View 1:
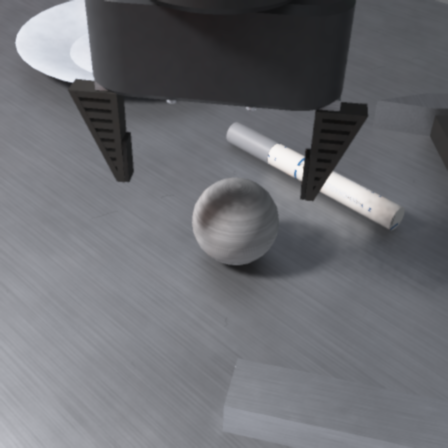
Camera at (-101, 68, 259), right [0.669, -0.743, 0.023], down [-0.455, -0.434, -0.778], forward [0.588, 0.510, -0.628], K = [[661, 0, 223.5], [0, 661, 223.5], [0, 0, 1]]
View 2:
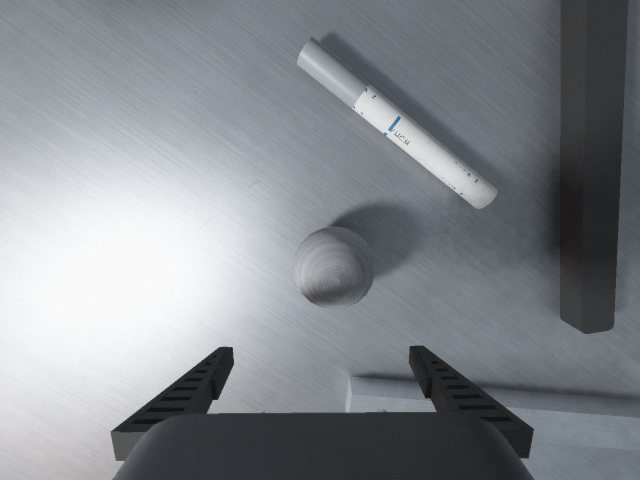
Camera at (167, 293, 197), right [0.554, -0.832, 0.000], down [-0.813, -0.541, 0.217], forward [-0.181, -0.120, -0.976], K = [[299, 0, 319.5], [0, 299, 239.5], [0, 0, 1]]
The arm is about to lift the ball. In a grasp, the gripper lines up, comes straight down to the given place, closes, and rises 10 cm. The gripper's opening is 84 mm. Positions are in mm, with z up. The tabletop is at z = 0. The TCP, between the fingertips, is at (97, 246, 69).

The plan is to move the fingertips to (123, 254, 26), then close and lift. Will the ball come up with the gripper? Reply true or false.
true

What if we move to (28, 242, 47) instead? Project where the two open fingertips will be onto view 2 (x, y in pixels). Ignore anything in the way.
(191, 422) and (332, 421)

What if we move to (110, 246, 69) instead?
(247, 334) and (425, 333)

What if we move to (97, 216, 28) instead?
(293, 340) and (428, 339)

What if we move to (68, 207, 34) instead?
(280, 386) and (414, 386)

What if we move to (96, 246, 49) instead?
(243, 334) and (398, 333)

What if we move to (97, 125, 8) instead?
(400, 387) and (516, 386)

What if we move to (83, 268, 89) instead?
(156, 382) and (359, 380)

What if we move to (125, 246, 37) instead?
(274, 284) and (423, 283)
